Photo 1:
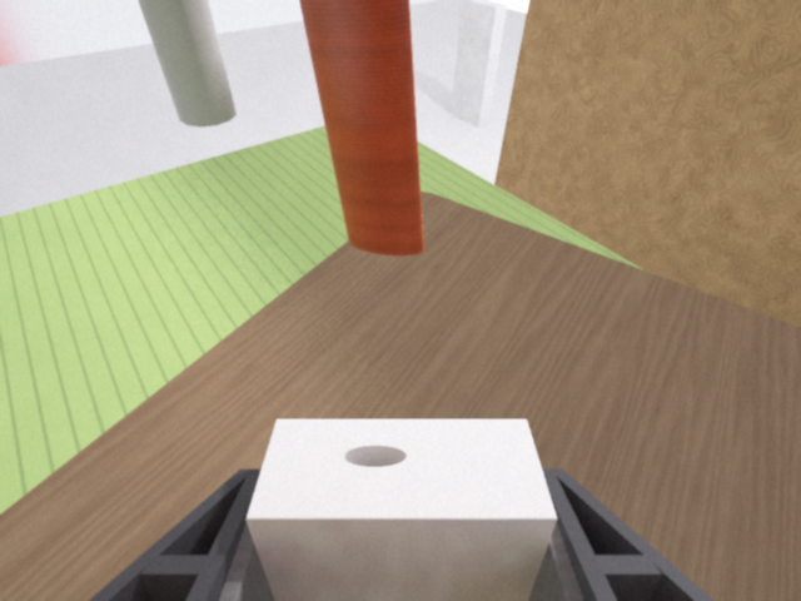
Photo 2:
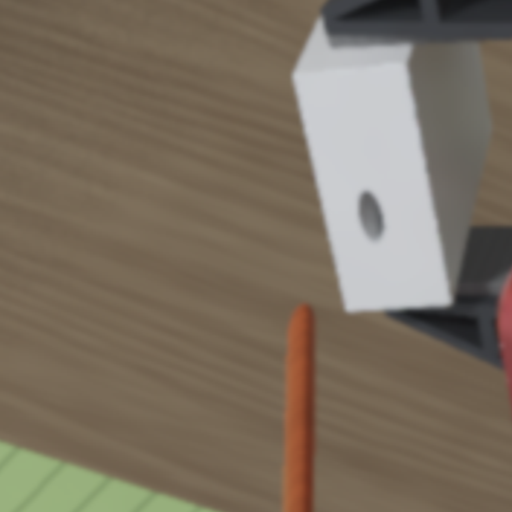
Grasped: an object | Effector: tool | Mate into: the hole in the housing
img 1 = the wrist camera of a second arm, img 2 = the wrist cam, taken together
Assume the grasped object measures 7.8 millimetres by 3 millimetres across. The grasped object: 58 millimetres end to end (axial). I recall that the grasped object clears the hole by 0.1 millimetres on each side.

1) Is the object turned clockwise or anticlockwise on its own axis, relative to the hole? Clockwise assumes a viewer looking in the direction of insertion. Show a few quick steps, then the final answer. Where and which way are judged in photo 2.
Across its tip, its midline runs from (288, 329) to (314, 332)
Matched to the hole, that would run from (288, 333) to (314, 328)
So it's rolled about 19° clockwise
=> Clockwise
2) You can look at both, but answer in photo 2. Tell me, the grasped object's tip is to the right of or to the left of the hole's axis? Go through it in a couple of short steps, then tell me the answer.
Tip at (301, 330), hole at (371, 217)
Gap along the axis ≈ 28.4 mm
Pushed straight in, it lands at (345, 206)
Its miss has a component of 27.4 px to the left
Scale that way ≈ 7.86 px/mm
Offset = 27.4 / 7.86 = 3.5 mm
=> Left
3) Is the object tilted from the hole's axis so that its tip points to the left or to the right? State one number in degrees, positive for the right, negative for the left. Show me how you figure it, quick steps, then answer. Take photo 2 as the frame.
Tip at (301, 330)
20 mm back along its center line: (299, 446)
If it were straight, that would be at (263, 437)
The difference has a component of 37.0 px to the right
At about 9.61 px/mm, that's 37.0 / 9.61 = 3.9 mm
Its rear end leans asin(3.9 / 20) = 11° that way, so its tip points to the left
=> -11
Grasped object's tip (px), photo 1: (385, 244)
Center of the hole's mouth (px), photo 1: (375, 455)
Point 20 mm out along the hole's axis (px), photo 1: (368, 332)
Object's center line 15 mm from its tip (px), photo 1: (363, 80)
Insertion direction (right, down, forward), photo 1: [0.00, 0.84, 0.55]
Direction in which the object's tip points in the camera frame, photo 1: [0.08, 0.73, 0.68]
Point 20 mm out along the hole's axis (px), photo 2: (343, 302)
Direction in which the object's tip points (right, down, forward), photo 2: [-0.02, -0.58, 0.82]
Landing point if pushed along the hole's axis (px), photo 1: (389, 436)
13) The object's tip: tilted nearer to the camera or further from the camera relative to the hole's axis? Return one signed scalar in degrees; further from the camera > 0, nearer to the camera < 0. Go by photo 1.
10
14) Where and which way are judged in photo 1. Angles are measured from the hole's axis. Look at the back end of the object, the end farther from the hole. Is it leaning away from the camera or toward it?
Toward it
